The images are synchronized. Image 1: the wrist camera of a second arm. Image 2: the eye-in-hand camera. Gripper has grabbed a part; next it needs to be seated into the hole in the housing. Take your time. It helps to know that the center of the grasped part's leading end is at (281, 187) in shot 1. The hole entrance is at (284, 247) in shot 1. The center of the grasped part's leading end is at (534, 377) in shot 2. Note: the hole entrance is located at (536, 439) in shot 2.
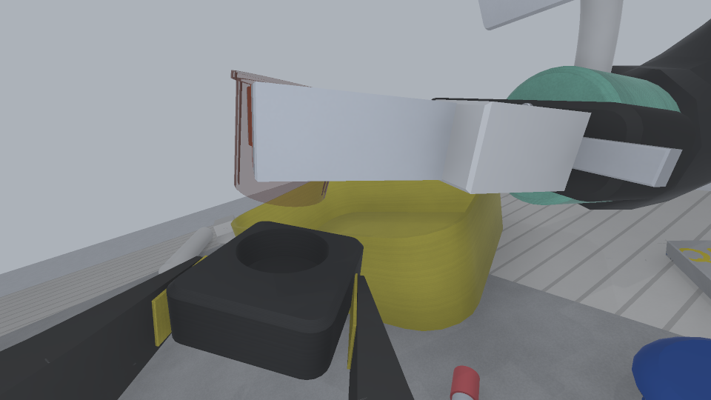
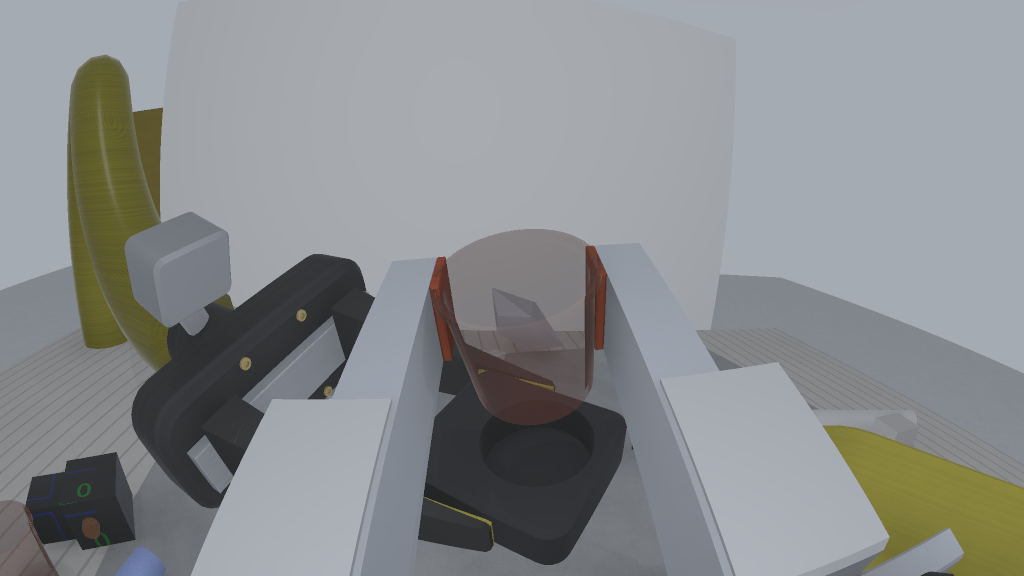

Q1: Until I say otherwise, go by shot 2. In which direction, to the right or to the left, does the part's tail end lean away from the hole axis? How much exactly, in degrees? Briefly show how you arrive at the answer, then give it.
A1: Leading end at (534, 377)
30 mm back along its center line: (517, 289)
If it were straight, that would be at (528, 281)
The difference has a component of 11.7 px to the left
At about 4.33 px/mm, that's 11.7 / 4.33 = 2.7 mm
Its tail end leans asin(2.7 / 30) = 5° that way, so its leading end points to the right
=> left, 5°
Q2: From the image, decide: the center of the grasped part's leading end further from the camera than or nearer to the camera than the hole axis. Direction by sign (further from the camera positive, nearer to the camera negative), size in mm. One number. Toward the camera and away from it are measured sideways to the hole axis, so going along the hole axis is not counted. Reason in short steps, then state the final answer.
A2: Shot 2: leading end at (534, 377), hole at (536, 439)
Shot 1: leading end at (281, 187), hole at (284, 247)
Let g be the gap along the axis, d the offset away from shot 2's camera, and s the offset to the right in shot 2
s ≈ 0.3 mm
In shot 2 it looks 16.9 mm out along the axis: 0.65 g + 0.76 d = 16.9
In shot 1 it looks 21.4 mm out along the axis: 0.88 g - 0.06 d + 0.47 s = 21.4
Solving: g = 24.3 mm, d = 1.5 mm
=> +1.5
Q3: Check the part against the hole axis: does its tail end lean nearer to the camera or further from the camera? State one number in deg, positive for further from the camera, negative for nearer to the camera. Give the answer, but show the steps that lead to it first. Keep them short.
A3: If it were straight, the part would be seen about 48° from end-on
It's seen about 43° from end-on
Its tail end leans 48 - 43 = 5° nearer to the camera, so its leading end points further from the camera
=> -5
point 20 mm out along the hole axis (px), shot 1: (285, 198)
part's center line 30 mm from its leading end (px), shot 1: (294, 101)
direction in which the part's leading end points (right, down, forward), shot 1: [-0.22, 0.90, 0.36]
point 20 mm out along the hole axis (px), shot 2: (534, 392)
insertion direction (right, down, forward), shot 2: [0.07, 0.86, 0.50]
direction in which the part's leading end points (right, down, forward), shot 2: [0.16, 0.80, 0.58]
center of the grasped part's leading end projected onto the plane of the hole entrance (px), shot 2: (537, 436)
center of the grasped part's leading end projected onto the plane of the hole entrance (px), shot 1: (280, 247)
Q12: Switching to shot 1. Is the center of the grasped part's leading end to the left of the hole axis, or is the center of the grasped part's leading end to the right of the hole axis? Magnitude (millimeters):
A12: left, 1.5 mm
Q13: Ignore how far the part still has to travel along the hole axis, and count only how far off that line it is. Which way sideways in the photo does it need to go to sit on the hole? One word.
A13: right
